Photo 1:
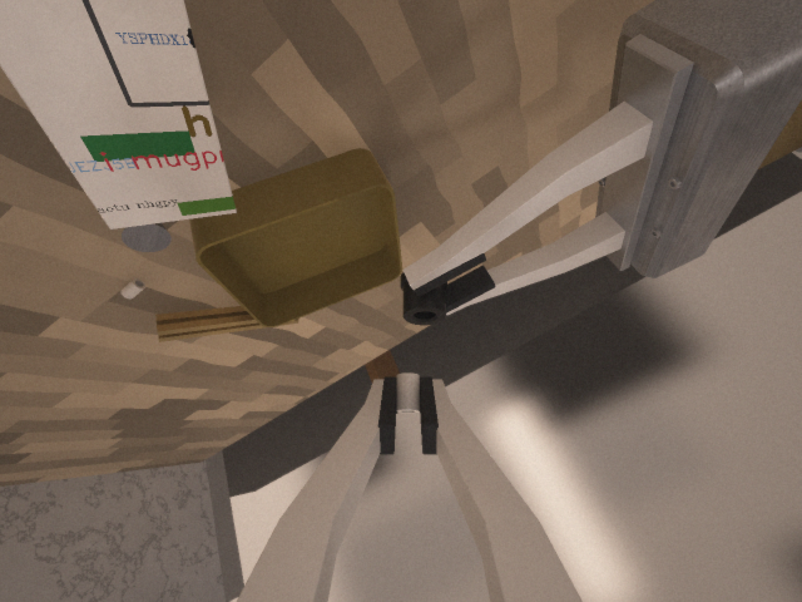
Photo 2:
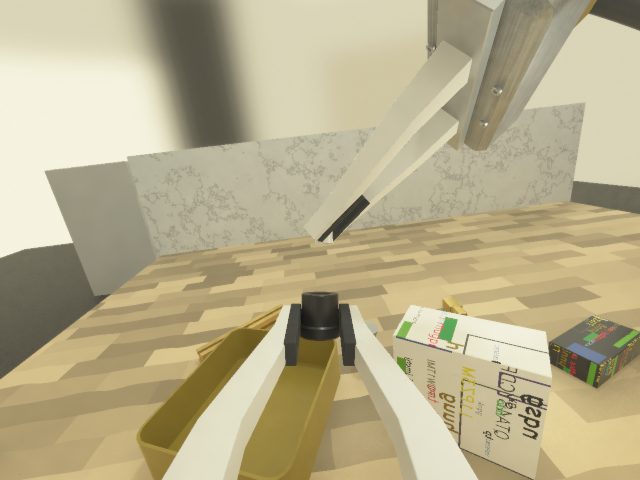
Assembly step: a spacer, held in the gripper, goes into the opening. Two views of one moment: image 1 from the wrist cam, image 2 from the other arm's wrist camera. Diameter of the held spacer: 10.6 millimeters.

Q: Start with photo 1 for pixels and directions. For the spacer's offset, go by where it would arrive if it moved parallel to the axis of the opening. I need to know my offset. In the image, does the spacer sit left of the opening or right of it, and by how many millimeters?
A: Left of it, 8.4 mm

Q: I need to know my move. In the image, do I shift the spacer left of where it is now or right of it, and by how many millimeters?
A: Right of it, 8.4 mm
